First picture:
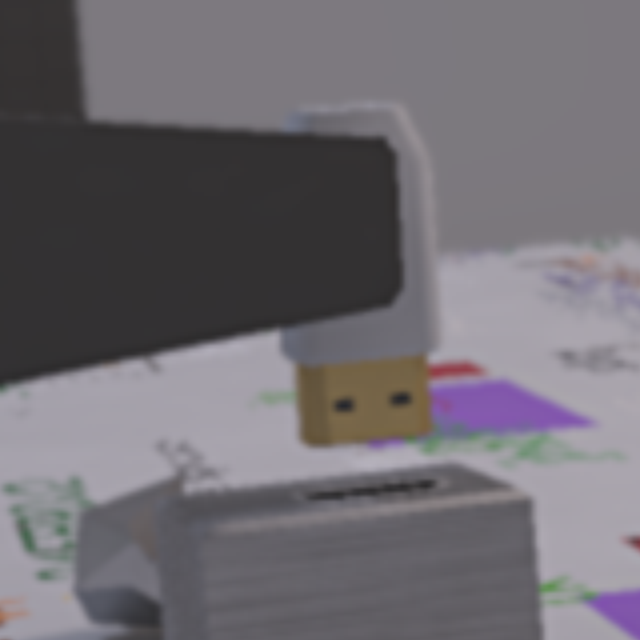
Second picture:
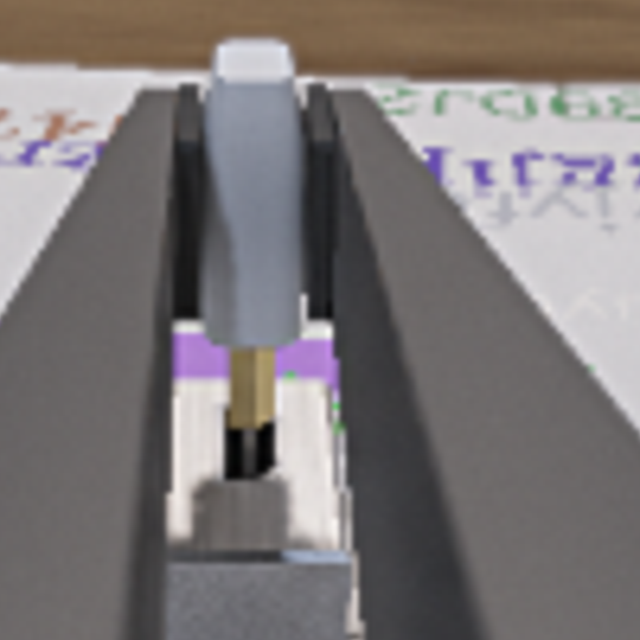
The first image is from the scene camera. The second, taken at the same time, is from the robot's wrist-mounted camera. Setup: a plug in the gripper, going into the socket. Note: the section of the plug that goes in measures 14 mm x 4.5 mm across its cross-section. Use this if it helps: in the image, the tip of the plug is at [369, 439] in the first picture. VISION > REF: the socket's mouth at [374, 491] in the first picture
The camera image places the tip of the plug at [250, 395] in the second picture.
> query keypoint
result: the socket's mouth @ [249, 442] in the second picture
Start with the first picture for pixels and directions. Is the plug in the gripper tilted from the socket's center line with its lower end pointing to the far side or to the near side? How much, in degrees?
0°

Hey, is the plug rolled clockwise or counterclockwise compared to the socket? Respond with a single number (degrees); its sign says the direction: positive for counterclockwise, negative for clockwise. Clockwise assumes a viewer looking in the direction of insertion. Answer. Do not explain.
0
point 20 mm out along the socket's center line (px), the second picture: [251, 262]
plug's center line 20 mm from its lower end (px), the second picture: [252, 210]
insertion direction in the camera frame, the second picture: [-0.01, 0.98, 0.20]
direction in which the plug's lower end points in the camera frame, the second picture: [-0.01, 0.98, 0.20]
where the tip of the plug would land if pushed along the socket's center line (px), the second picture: [249, 443]
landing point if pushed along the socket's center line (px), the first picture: [373, 491]

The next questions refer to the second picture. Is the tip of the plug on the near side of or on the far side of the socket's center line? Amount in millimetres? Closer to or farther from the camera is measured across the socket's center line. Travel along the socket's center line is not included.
near side, 0.1 mm
